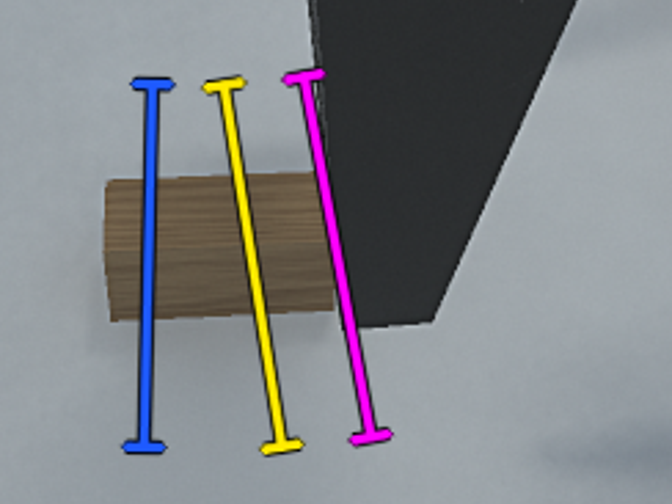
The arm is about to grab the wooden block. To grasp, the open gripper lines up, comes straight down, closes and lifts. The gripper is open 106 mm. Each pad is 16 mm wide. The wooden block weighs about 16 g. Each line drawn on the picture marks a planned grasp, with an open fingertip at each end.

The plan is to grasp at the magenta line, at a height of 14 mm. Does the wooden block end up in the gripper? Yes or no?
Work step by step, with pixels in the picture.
Open fingertips: (304, 76) and (371, 437)
Way in: clear.
The fingers overlap it by 11 mm from their tips.
Width at the pads: 20 mm
Once gripped, the pads press on it head-on.
Weight: about 16 g
Center of mass: (220, 245), 23 mm horizontally from the middle of where it's gripped
The pads can hold that.
Answer: Yes
